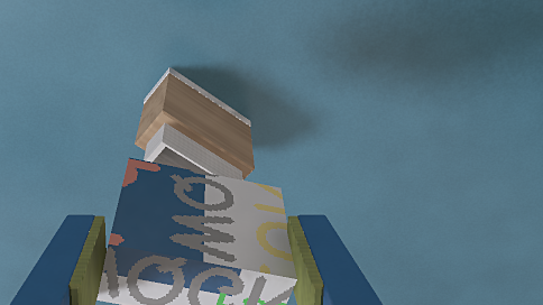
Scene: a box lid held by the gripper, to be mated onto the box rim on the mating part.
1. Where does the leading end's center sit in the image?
[198, 197]

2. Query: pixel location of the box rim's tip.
[193, 178]

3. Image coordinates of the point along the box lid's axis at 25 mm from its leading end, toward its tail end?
[195, 286]

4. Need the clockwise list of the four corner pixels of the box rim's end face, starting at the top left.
[161, 141], [243, 192], [223, 212], [142, 163]

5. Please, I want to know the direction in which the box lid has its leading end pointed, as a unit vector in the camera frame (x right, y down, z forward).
[0.03, -0.46, 0.89]

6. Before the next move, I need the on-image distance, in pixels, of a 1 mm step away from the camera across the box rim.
2.8

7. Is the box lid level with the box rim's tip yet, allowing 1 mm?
no

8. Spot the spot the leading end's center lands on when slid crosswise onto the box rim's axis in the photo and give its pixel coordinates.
[189, 256]

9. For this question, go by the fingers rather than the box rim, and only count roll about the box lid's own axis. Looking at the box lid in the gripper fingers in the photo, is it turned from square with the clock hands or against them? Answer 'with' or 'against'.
with

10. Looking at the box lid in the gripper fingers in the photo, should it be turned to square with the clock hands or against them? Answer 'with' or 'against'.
against

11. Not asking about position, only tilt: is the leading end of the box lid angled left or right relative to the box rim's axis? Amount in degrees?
0°

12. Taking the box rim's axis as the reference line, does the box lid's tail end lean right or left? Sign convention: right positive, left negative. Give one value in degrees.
0

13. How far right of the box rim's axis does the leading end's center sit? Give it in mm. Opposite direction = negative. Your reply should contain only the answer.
1.4

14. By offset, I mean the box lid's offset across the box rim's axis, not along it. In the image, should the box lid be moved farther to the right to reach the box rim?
No

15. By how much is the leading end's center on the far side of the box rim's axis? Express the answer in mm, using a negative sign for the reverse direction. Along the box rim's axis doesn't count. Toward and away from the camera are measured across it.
-18.0

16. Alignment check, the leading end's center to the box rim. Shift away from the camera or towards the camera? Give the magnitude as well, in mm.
away, 18.0 mm

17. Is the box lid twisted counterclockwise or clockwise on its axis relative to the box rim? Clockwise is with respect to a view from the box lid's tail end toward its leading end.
counterclockwise

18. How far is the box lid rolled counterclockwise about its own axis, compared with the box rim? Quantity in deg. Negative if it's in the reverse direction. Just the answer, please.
24

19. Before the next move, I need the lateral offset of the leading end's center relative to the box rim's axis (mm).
18.1 mm
